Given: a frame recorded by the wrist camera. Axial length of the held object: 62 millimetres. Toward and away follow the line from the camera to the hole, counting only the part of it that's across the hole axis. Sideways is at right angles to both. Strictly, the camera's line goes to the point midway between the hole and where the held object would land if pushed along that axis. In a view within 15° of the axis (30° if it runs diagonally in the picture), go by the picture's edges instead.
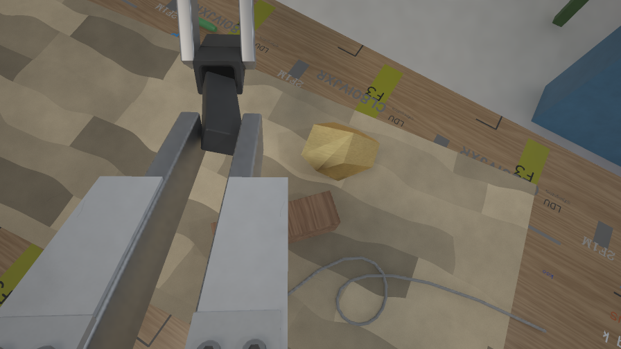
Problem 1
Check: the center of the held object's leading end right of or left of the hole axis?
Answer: right
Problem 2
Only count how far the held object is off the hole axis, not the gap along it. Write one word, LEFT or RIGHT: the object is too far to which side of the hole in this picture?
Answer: RIGHT
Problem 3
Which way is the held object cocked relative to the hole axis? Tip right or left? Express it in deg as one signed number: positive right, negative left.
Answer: -6.9
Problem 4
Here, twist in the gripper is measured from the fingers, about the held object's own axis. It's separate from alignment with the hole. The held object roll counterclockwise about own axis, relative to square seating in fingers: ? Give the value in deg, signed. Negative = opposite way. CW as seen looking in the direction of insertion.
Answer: -20.2
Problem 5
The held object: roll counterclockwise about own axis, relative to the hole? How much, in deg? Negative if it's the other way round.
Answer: -20.2
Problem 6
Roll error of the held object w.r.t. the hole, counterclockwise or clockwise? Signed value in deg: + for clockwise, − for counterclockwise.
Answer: +20.2
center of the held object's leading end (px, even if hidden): (218, 83)
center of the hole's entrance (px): (218, 78)
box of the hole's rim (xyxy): [200, 66, 235, 88]
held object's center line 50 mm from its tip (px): (221, 128)
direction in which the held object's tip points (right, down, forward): [-0.25, -0.61, 0.75]
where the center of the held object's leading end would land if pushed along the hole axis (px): (219, 81)
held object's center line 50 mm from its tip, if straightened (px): (206, 129)
